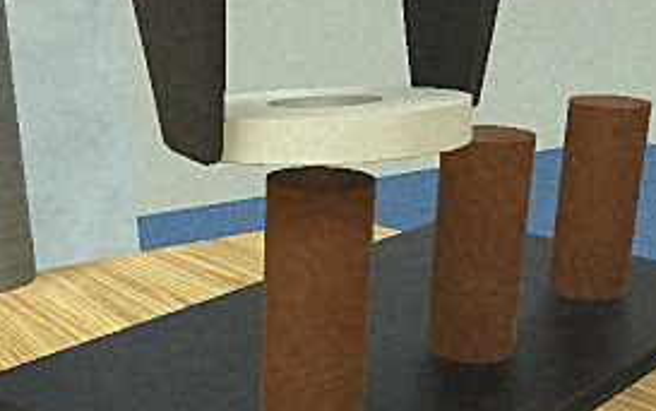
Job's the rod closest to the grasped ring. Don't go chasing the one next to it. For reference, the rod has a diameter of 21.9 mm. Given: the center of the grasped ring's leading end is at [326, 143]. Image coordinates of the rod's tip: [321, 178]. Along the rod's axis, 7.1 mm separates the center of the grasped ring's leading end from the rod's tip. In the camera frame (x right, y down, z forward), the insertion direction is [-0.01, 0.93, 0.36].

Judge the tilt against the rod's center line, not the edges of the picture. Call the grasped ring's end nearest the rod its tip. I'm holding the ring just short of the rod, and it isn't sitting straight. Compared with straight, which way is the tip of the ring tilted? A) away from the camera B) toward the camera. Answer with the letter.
B
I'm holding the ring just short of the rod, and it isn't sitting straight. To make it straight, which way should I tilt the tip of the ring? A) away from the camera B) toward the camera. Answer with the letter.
A
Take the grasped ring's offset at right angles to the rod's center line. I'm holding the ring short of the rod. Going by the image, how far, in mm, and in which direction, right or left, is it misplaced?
0.8 mm, right
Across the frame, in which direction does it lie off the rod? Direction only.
right
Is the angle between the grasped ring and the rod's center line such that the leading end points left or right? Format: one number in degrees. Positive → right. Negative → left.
+4
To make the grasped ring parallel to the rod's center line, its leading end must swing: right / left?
left
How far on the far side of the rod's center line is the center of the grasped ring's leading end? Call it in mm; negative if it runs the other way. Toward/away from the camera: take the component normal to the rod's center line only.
-0.4
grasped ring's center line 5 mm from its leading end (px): [325, 117]
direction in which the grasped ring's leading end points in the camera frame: [0.05, 0.95, 0.30]
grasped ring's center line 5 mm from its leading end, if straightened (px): [327, 117]
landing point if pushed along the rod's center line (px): [325, 178]
